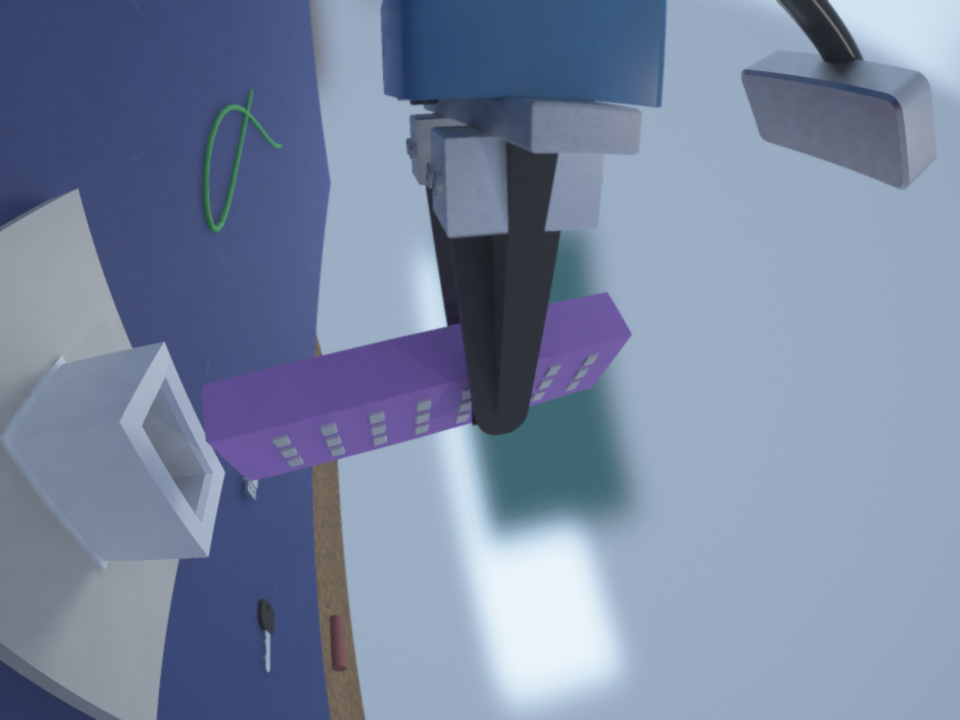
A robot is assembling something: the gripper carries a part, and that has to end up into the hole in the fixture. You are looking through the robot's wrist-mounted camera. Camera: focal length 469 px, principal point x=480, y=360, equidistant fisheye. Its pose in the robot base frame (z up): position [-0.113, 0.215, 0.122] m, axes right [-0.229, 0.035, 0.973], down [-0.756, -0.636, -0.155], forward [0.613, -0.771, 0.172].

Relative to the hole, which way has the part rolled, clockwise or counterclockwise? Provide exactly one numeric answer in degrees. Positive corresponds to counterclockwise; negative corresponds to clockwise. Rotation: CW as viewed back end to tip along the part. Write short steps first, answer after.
Across its tip, its midline runs from x=221, y=417 to x=226, y=461
Matched to the hole, that would run from x=224, y=423 to x=222, y=454
So it's rolled about 28° counterclockwise
Answer: 28
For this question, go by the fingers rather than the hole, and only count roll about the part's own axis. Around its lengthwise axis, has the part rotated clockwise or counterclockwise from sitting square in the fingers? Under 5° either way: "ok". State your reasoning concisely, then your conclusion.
Across its tip, its midline runs from x=221, y=417 to x=226, y=461
Square in the fingers, that would run from x=224, y=423 to x=222, y=454
So it's rolled about 28° counterclockwise
Answer: Counterclockwise
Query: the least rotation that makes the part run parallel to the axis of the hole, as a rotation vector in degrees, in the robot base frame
[-3, -8, 0]
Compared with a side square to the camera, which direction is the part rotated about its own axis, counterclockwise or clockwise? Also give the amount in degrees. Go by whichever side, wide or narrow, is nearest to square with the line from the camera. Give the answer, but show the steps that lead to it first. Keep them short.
Across its tip, its midline runs from x=221, y=417 to x=226, y=461
Square to the camera, that would run from x=217, y=415 to x=229, y=462
So it's rolled about 25° clockwise
Answer: 25° clockwise
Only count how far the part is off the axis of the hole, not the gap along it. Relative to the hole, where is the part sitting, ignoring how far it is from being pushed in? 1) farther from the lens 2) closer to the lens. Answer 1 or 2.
2
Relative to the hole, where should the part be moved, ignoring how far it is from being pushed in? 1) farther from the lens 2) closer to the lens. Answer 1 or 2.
1
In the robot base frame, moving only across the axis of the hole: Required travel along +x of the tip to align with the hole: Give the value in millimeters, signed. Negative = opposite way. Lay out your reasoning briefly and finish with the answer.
Move down in the image ≈ 2.2 mm, along [-0.84, -0.55, 0.00]
Move farther from the camera ≈ 2.8 mm, along [0.55, -0.84, 0.00]
x: 2.2 × -0.84 + 2.8 × 0.55 = -0.3 mm
Answer: -0.3
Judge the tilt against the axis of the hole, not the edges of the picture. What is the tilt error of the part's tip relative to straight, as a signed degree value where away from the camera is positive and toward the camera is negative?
-7°
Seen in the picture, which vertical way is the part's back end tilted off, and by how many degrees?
Up, 5°
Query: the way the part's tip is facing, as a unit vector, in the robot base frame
[-0.14, 0.05, -0.99]
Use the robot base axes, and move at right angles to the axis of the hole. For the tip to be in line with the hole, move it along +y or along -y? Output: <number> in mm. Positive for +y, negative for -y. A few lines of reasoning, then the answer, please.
Move down in the image ≈ 2.2 mm, along [-0.84, -0.55, 0.00]
Move farther from the camera ≈ 2.8 mm, along [0.55, -0.84, 0.00]
y: 2.2 × -0.55 + 2.8 × -0.84 = -3.6 mm
Answer: -3.6
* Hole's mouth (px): x=181, y=452
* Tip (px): x=223, y=438
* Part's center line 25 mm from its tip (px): x=311, y=416
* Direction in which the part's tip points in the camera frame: [-0.93, 0.23, -0.29]
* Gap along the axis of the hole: 15.0 mm
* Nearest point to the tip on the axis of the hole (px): x=228, y=446
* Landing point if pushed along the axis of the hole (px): x=176, y=445
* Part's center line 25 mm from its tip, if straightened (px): x=312, y=425
